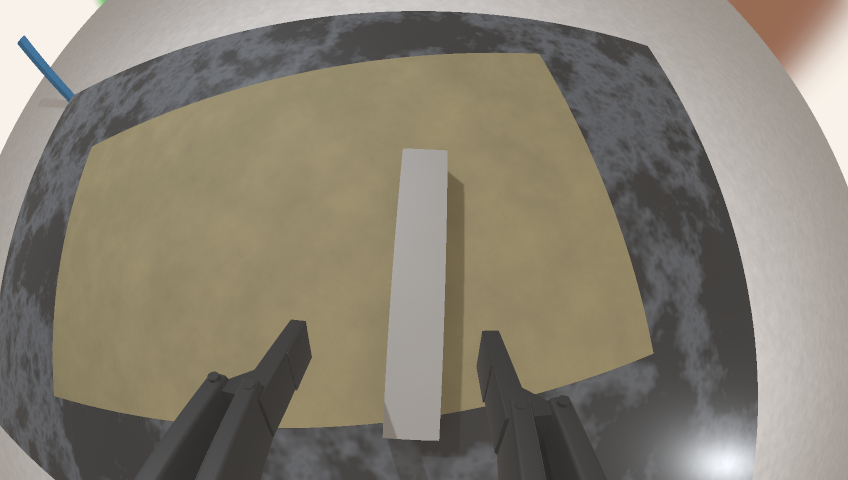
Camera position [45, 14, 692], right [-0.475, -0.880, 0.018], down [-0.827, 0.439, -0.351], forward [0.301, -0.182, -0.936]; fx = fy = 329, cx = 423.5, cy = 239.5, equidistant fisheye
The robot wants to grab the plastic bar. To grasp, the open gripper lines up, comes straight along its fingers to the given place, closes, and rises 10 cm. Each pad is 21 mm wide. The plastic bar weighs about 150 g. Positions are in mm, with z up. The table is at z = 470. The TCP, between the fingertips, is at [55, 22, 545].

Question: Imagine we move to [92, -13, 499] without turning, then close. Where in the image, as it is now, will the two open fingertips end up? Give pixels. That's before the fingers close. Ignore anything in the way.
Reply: [357, 264] and [482, 270]

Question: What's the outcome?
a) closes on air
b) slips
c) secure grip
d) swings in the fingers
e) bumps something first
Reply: c

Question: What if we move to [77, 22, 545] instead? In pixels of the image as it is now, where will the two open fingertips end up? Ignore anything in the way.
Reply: [290, 296] and [454, 306]

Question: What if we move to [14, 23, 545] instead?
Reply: [345, 422] and [519, 426]
